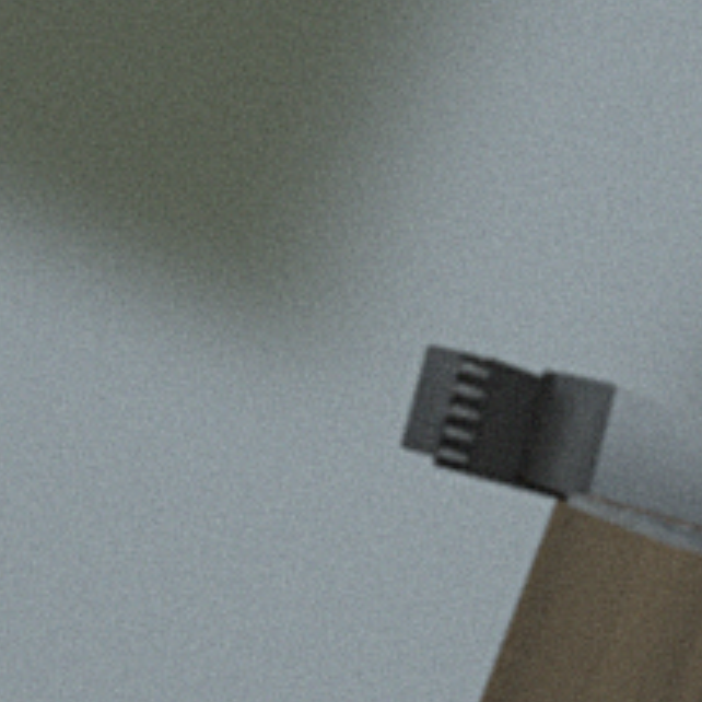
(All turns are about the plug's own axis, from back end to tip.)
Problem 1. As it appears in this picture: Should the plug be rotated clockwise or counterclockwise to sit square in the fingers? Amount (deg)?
0.0 degrees

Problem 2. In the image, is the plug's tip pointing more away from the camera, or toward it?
Toward
